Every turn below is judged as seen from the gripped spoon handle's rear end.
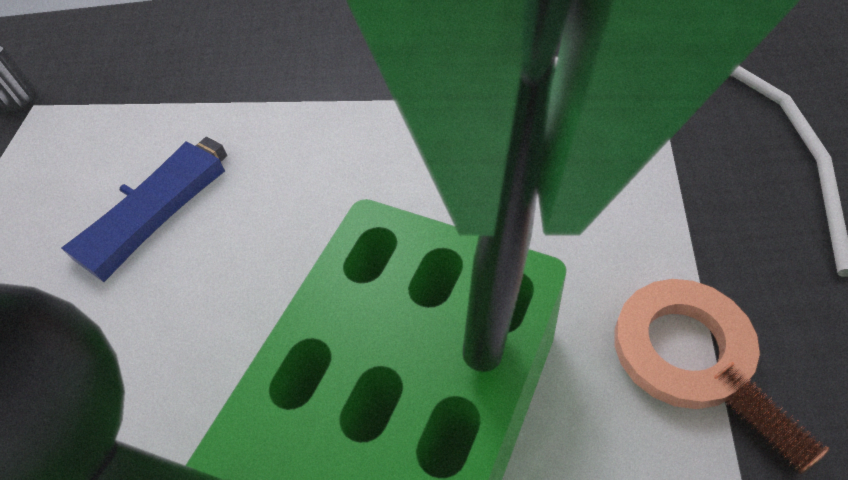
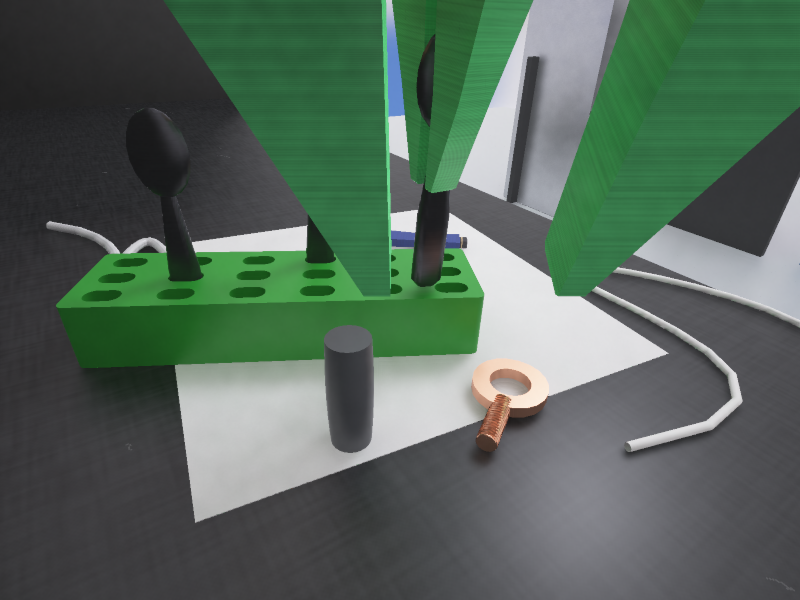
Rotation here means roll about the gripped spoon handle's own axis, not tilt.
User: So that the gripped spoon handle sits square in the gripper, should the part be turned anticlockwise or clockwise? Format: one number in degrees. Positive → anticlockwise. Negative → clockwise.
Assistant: 16
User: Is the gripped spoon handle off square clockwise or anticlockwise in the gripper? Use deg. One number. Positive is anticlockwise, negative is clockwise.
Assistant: -16
